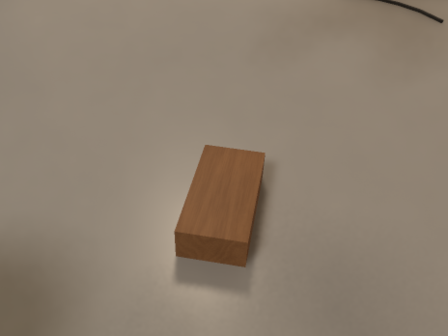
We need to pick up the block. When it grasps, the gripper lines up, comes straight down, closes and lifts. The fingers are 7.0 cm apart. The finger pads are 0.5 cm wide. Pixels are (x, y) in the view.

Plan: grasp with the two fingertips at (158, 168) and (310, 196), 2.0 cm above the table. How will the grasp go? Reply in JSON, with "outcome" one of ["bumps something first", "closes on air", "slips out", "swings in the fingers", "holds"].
{"outcome": "closes on air"}
